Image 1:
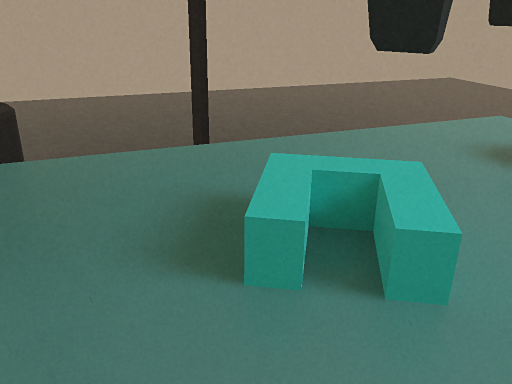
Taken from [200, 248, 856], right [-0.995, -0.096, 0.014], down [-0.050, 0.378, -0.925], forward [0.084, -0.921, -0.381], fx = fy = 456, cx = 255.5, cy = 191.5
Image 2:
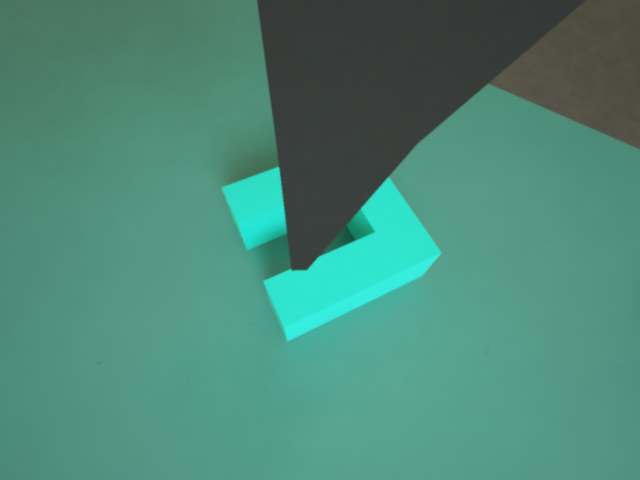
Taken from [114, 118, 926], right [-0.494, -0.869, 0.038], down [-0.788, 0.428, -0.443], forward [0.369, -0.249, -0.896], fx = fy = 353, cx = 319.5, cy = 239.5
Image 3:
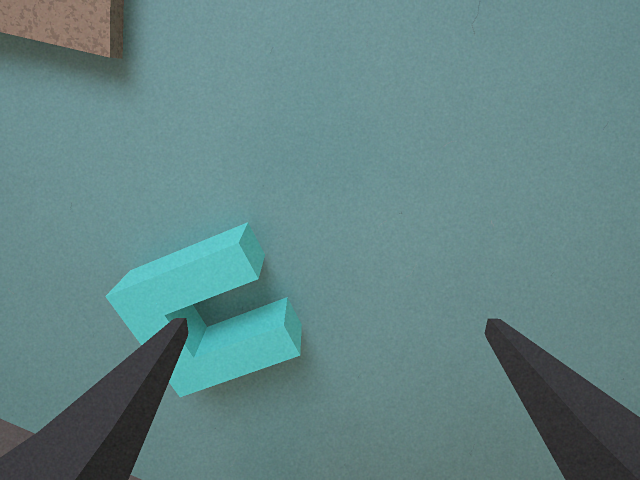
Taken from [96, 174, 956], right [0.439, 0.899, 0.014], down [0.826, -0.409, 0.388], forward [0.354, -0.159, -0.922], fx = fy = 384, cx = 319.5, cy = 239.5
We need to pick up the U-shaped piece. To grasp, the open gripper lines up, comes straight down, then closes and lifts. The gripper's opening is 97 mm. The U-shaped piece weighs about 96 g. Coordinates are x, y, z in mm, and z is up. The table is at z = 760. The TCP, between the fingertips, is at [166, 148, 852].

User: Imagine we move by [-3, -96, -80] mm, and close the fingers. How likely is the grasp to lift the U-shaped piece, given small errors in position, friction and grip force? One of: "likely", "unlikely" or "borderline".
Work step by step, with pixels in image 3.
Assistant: Open fingertips: [81, 300] and [258, 301]
Their height above the table: 12 mm
Way in: clear.
The fingers overlap it by 16 mm from their tips.
Width at the pads: 25 mm
Once gripped, the pads press on it about 15° from head-on.
Weight: about 96 g
Center of mass: [206, 314], 25 mm horizontally from the middle of where it's gripped
The pads can hold that.
Answer: likely

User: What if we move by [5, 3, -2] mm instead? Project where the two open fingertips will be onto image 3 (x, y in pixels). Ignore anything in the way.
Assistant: [206, 329] and [497, 329]
